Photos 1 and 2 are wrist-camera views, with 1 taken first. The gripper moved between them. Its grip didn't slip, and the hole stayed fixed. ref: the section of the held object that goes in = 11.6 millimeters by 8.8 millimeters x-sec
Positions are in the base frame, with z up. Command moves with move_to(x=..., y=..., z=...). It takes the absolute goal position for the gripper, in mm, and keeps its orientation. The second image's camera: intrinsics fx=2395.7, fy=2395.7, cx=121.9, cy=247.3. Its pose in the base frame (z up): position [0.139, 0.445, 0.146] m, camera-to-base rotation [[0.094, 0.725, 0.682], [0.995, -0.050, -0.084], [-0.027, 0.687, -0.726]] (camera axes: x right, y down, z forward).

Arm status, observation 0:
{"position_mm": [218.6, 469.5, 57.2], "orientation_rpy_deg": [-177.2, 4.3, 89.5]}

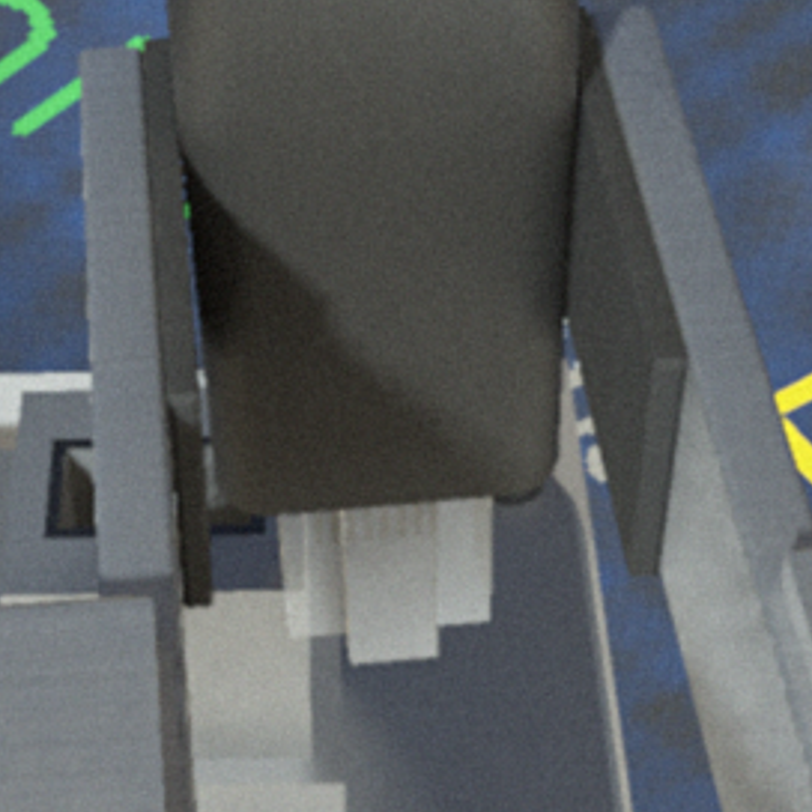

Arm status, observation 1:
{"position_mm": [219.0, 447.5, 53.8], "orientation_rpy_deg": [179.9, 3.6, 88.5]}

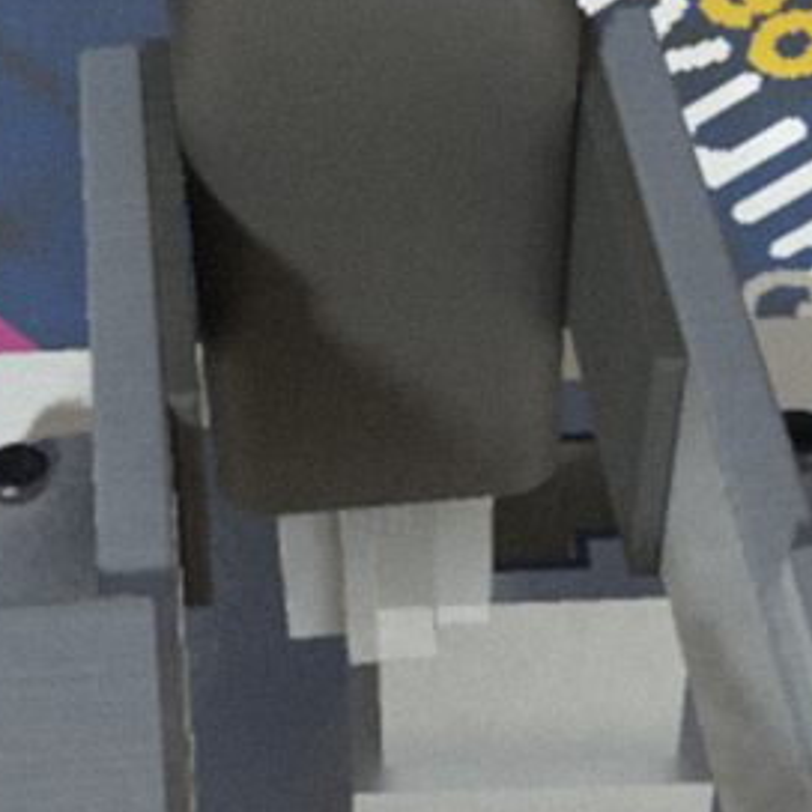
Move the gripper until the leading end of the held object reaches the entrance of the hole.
move_to(x=219.2, y=456.3, z=46.4)
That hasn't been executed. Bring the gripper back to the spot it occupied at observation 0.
move_to(x=218.6, y=469.5, z=57.2)
